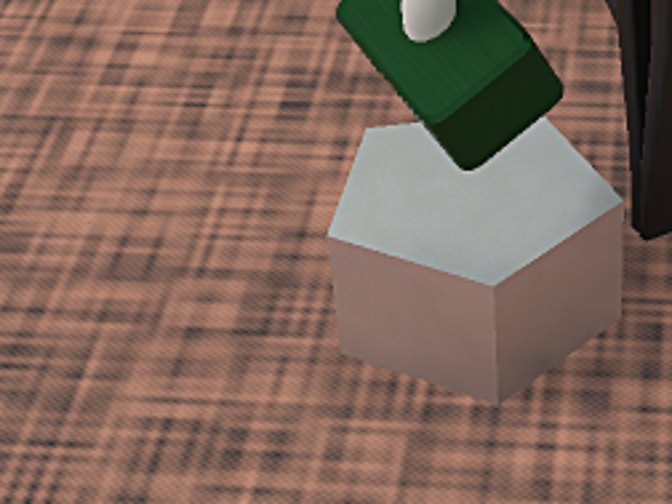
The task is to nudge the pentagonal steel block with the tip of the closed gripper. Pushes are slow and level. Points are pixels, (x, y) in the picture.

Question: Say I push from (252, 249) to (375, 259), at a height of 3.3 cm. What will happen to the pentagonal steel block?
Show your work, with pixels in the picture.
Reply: In the picture, it goes mostly right.
The center of mass is at (472, 249). Projected to the push's height, it's at (471, 219).
The push's line passes below the center of mass.
Pushing right, below the center of mass, turns it counterclockwise.
Answer: It slides, and turns counterclockwise by about 15° (seen from above).
